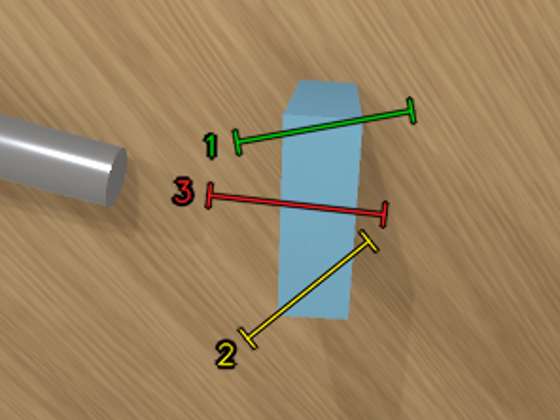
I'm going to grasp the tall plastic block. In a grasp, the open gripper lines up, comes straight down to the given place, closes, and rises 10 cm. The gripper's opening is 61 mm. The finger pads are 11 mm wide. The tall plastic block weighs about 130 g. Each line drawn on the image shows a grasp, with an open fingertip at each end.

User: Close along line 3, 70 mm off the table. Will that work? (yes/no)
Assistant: yes
